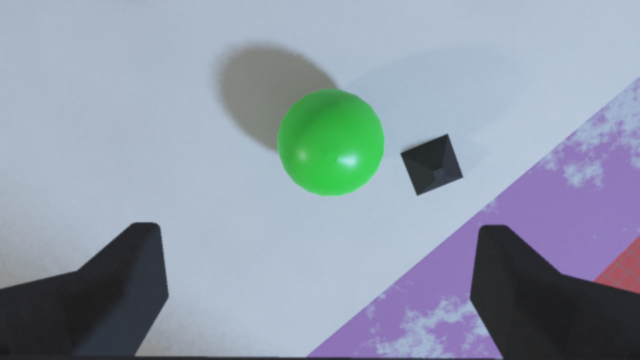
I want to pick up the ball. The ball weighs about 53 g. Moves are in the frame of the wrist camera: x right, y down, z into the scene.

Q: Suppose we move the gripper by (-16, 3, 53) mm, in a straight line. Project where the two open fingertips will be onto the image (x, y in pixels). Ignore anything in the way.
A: (172, 243) and (382, 245)

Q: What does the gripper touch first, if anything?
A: Nothing

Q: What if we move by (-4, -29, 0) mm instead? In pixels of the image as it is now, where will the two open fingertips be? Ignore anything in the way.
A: (149, 152) and (458, 154)

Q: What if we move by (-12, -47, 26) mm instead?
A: (157, 102) and (409, 104)

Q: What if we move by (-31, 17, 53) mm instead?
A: (133, 279) and (344, 281)

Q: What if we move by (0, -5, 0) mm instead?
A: (165, 245) and (473, 247)

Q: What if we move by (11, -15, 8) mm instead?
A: (215, 205) and (503, 207)

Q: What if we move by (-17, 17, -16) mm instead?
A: (65, 351) and (425, 354)

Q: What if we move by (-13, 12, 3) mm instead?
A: (122, 307) and (423, 309)
